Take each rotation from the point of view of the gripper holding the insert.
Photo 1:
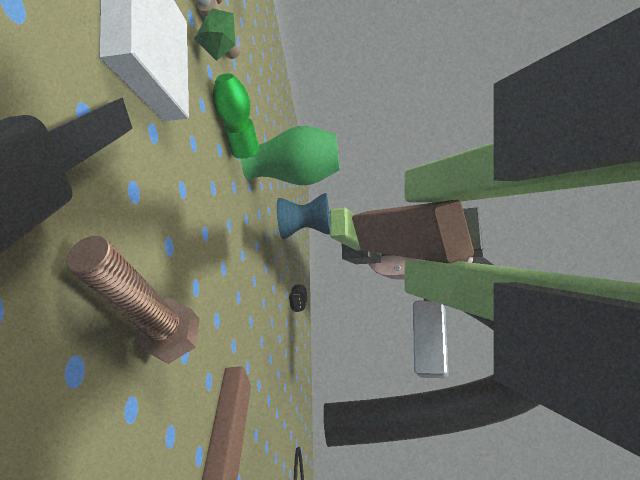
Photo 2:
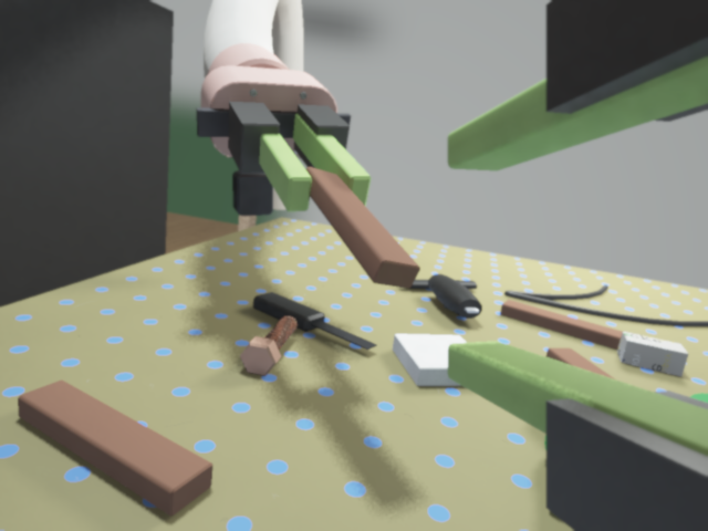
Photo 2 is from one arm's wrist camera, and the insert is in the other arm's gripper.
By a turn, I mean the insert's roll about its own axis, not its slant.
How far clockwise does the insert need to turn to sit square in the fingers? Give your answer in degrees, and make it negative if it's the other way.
16.1

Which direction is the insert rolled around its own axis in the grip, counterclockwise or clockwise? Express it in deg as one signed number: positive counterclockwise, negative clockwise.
16.1

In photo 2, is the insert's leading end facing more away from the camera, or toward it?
toward
